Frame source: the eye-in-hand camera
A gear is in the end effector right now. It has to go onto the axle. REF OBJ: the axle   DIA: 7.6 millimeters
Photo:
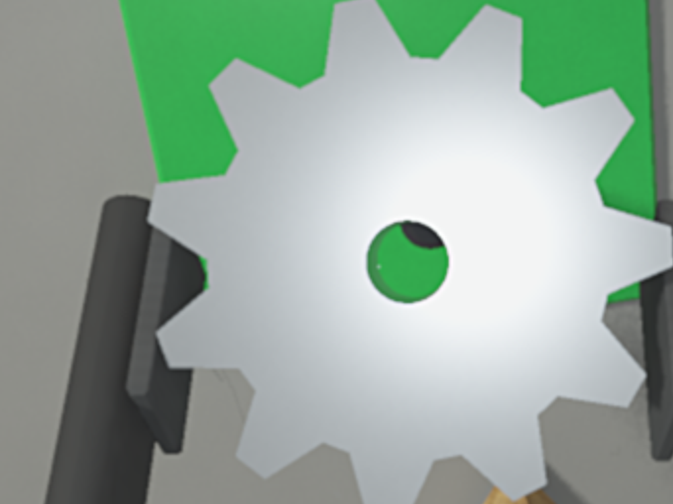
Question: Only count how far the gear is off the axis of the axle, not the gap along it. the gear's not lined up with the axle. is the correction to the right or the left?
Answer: to the right
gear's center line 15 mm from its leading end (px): (407, 261)
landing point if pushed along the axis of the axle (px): (406, 228)
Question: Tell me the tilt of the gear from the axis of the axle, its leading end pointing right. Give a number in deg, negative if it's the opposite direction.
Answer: 2
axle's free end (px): (432, 222)
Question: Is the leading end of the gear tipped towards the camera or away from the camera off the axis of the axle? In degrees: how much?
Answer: away, 21 degrees
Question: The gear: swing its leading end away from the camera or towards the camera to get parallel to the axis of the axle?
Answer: towards
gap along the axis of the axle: 10.4 mm
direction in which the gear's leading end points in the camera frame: [0.03, -0.07, 1.00]
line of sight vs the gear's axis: 3 degrees
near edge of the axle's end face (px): (427, 203)
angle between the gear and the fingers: 57 degrees
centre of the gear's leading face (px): (415, 259)
